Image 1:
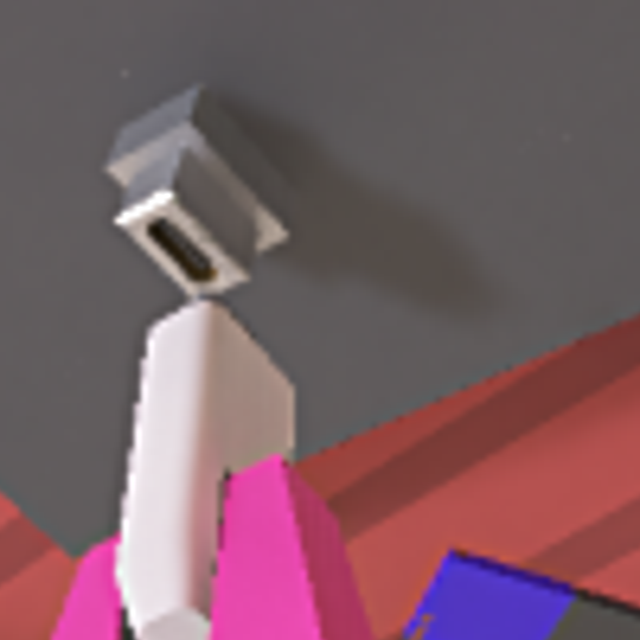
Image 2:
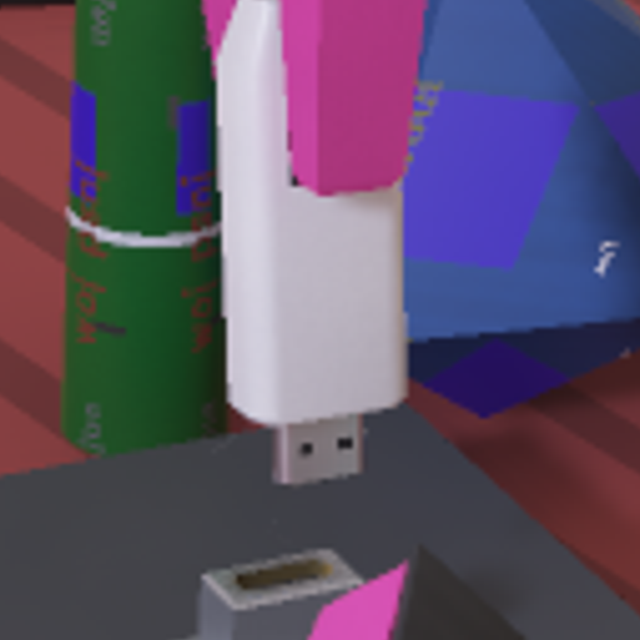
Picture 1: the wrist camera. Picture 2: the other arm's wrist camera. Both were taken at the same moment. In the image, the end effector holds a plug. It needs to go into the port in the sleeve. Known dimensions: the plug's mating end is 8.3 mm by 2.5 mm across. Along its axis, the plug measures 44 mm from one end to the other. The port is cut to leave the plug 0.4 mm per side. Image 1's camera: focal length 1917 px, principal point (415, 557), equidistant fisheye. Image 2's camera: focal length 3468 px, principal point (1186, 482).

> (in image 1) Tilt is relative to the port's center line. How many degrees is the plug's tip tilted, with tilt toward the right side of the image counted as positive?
-6°
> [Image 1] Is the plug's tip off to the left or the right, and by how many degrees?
The left, 6°
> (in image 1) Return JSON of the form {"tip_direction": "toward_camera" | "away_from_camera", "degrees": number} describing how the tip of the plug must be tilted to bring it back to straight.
{"tip_direction": "toward_camera", "degrees": 7}
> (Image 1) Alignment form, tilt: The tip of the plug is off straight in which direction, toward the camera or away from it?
The tip is off straight by 7° away from the camera.
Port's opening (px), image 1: (182, 251)
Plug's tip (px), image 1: (226, 319)
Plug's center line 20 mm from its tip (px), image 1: (214, 455)
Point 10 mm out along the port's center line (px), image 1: (162, 318)
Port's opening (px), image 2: (283, 575)
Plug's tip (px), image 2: (320, 477)
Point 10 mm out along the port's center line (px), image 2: (287, 476)
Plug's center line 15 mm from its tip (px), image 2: (315, 317)
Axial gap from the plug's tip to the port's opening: 7.3 mm
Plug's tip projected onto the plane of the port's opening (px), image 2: (317, 548)
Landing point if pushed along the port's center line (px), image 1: (240, 271)
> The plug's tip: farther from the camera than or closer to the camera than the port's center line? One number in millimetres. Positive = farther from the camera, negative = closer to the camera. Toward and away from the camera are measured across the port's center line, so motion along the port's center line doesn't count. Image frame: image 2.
5.2
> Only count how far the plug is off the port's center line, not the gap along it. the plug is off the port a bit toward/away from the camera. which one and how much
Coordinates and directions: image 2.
away, 5.2 mm
